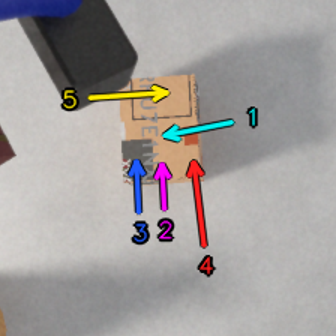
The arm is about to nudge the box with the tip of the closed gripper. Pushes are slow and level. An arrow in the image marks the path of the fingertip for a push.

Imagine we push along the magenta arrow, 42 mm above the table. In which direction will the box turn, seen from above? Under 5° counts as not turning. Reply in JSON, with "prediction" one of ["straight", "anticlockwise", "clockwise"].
{"prediction": "straight"}
